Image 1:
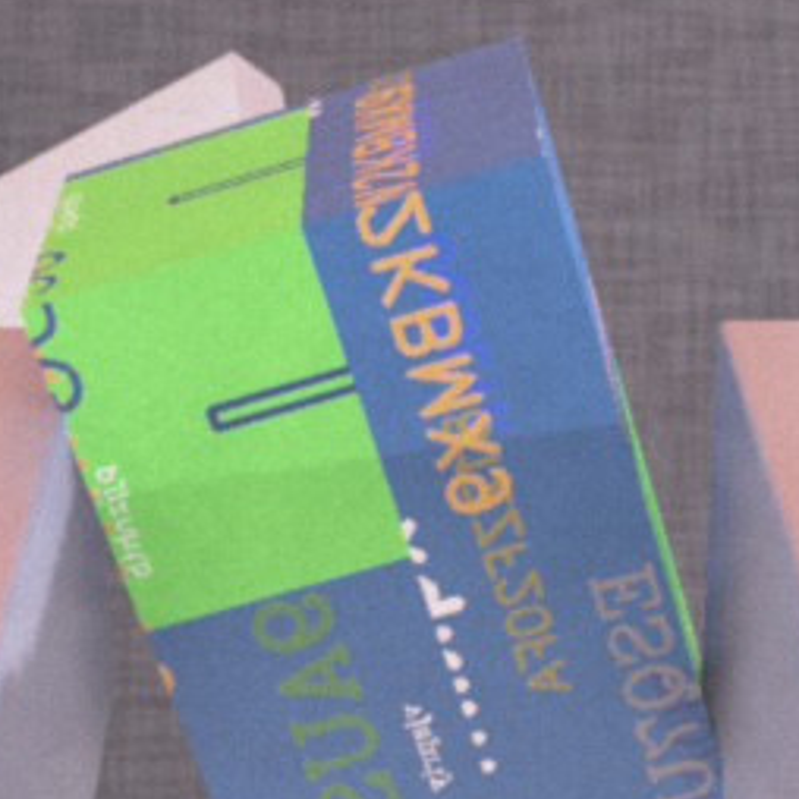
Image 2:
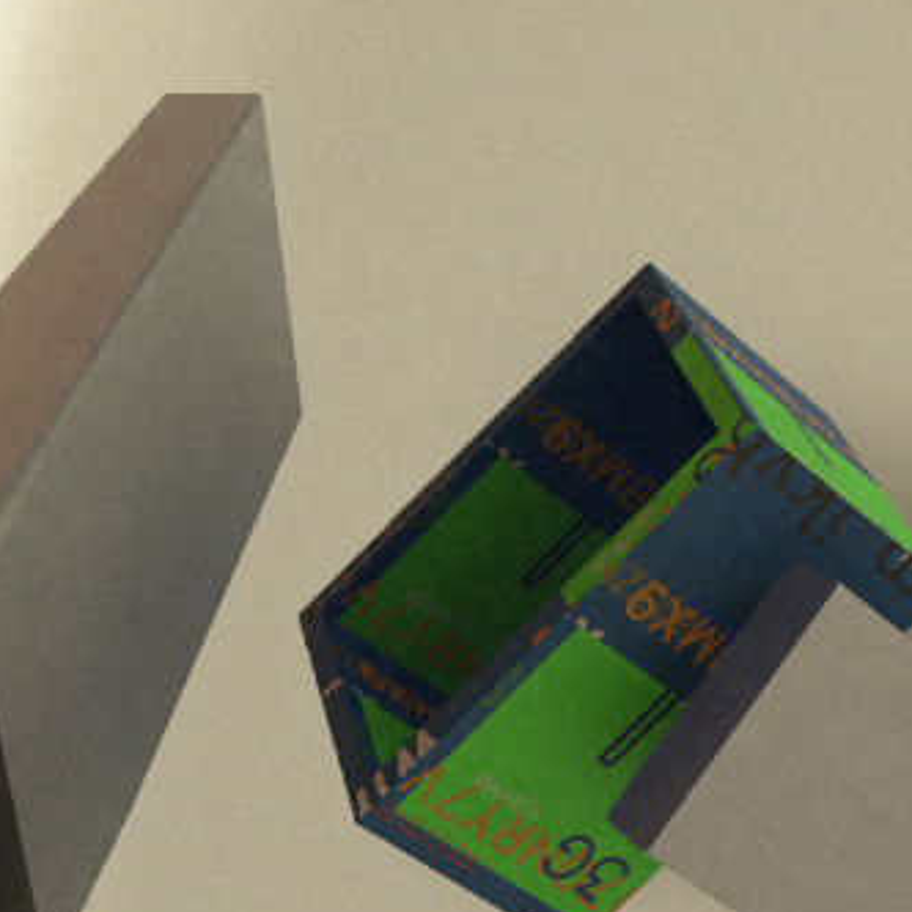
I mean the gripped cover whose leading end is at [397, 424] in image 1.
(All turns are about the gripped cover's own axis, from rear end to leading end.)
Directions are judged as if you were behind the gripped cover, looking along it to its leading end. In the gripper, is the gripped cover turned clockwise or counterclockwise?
Counterclockwise

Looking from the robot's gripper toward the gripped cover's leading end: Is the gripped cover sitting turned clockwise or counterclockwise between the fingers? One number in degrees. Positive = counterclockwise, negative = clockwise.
17

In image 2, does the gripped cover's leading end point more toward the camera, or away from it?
Toward

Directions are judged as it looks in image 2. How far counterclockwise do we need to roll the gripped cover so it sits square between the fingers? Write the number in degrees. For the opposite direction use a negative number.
17
